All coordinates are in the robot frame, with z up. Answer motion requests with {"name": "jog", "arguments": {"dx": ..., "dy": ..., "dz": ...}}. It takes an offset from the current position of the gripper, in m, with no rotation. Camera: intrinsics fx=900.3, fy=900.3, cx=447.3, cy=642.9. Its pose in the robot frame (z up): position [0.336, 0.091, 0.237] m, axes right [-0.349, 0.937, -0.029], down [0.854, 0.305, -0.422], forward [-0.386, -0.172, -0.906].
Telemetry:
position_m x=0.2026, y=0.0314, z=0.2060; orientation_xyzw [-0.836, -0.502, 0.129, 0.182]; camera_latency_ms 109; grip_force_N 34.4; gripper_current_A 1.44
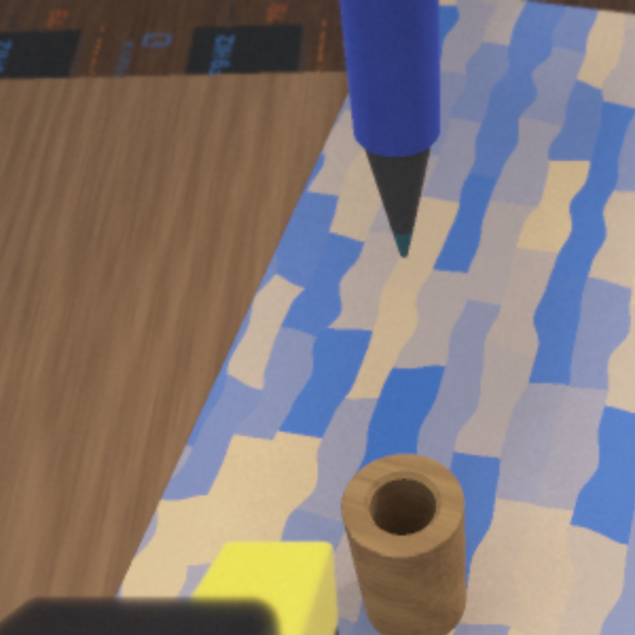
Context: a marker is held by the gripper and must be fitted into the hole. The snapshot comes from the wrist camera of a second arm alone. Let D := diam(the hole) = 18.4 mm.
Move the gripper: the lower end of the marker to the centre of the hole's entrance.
{"name": "jog", "arguments": {"dx": 0.0053, "dy": -0.0046, "dz": -0.0801}}
